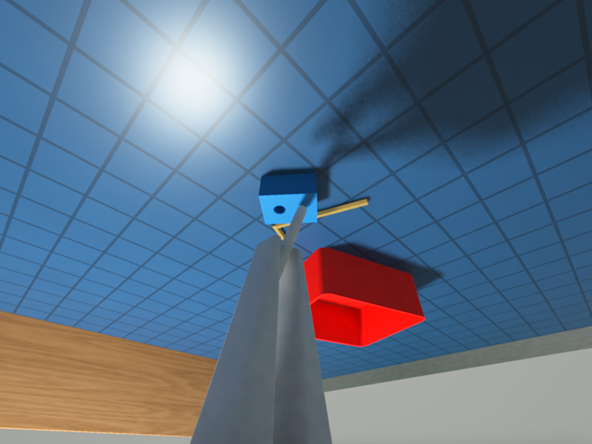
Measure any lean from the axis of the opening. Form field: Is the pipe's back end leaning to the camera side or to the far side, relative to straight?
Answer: The back end leans 15.8° to the camera side.
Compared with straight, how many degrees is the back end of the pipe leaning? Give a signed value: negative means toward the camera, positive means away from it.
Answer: -15.8°
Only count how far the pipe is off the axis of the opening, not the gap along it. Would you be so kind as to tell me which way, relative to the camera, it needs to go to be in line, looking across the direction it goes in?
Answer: Away from the camera
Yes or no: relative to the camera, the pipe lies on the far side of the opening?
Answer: No
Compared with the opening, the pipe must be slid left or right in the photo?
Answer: Left
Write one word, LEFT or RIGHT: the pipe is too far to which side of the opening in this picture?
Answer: RIGHT
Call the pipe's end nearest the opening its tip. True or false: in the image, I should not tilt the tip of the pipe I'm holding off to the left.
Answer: False
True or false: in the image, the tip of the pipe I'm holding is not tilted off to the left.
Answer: True
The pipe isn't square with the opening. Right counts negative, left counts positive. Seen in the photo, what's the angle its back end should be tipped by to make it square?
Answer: -13.2°
